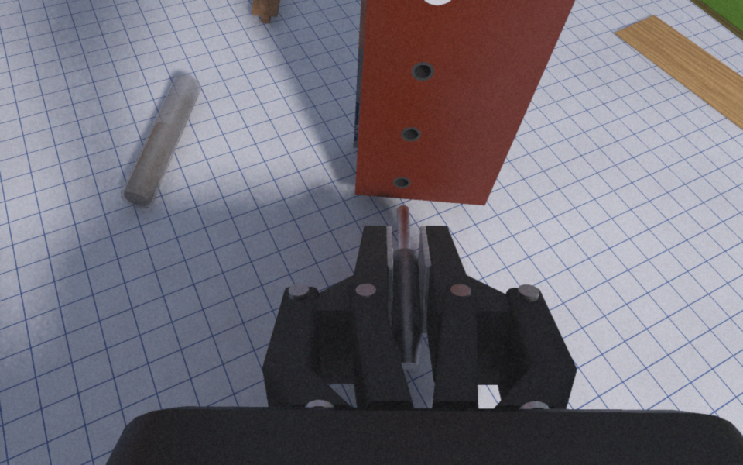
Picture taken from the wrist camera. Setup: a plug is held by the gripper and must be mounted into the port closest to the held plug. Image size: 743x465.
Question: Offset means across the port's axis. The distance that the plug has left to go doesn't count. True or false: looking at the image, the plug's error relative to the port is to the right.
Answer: True

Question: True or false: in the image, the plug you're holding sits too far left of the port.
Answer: False

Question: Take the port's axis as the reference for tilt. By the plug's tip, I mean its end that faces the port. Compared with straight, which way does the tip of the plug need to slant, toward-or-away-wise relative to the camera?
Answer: Toward the camera

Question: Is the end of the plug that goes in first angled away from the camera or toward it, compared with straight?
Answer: away

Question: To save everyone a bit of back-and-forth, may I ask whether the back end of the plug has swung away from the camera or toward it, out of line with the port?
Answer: Toward

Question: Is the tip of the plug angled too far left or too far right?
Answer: Too far left

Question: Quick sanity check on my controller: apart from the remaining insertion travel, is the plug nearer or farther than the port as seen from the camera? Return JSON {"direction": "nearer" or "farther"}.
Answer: {"direction": "nearer"}

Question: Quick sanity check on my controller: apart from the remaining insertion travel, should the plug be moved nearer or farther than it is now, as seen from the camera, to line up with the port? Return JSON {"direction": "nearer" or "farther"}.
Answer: {"direction": "farther"}

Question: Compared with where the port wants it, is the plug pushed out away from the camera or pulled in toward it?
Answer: Pulled in
